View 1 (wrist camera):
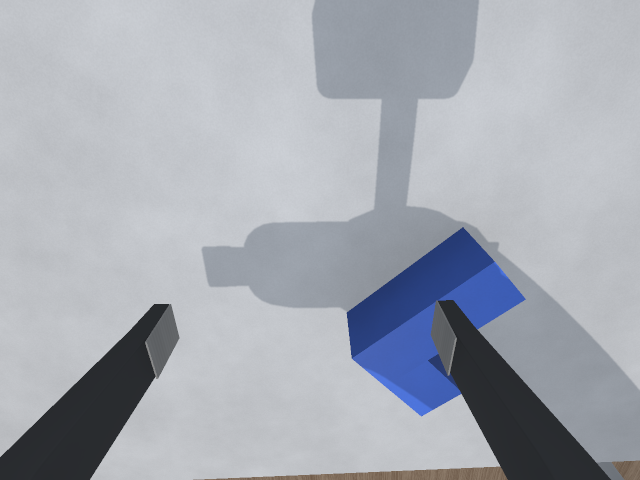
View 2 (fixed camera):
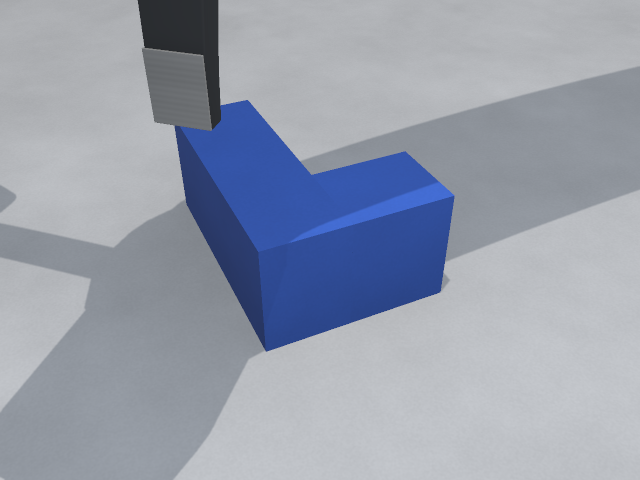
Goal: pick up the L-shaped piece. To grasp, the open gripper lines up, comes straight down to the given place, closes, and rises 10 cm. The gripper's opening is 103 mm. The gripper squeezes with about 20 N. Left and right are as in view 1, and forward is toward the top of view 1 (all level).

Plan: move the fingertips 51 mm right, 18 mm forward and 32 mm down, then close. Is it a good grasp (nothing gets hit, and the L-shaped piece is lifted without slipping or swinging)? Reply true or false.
false

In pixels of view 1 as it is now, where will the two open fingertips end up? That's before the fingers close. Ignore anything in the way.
[304, 245] and [528, 241]
